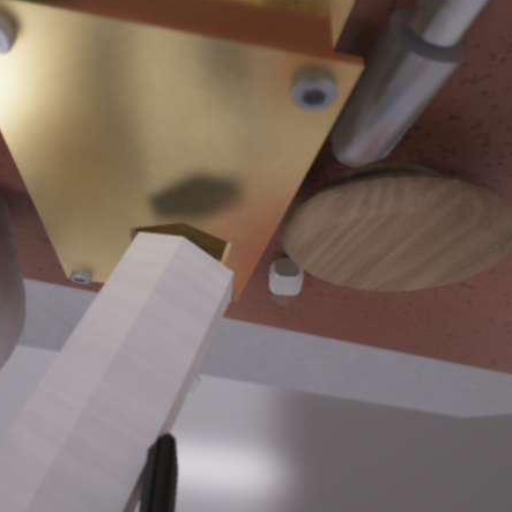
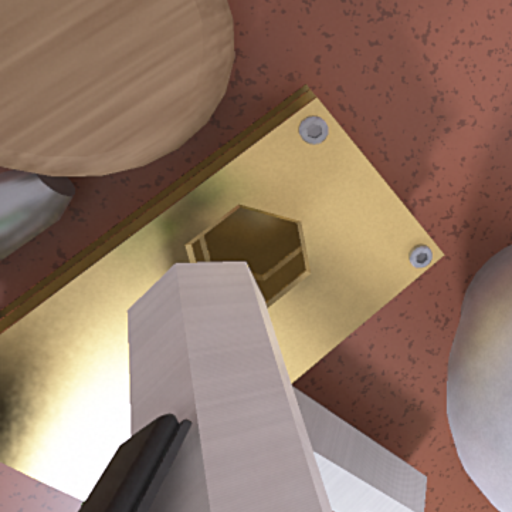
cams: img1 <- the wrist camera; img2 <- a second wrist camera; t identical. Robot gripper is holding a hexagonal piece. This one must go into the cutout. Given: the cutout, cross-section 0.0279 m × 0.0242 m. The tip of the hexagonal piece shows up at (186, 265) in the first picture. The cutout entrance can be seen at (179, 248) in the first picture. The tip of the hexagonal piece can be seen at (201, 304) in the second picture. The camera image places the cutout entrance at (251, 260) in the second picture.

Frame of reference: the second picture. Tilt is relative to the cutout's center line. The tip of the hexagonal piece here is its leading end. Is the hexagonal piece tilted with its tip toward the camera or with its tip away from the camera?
It's tilted 13° with its tip toward the camera.

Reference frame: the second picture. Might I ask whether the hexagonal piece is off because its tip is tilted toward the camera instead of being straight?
Yes

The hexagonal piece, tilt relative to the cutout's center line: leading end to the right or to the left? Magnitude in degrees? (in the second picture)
14° left

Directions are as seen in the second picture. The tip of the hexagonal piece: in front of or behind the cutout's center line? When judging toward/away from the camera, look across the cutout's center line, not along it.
Behind

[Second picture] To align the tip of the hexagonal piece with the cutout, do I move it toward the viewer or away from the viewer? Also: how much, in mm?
6.9 mm toward

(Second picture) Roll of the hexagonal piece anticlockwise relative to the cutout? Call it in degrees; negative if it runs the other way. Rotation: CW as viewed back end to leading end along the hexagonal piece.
+8

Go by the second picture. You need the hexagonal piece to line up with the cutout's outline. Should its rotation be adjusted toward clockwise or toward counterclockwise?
It should be adjusted toward clockwise.
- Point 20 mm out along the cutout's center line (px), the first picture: (166, 324)
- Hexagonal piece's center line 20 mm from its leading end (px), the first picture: (142, 346)
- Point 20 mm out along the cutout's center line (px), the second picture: (250, 302)
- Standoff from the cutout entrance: 9.0 mm
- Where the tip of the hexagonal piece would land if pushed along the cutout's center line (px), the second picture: (205, 284)
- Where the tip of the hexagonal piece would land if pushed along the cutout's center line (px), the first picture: (192, 230)

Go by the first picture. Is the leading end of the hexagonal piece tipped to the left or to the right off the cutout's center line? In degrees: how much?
19° right

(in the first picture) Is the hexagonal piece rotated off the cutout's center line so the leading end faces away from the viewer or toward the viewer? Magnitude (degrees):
0°
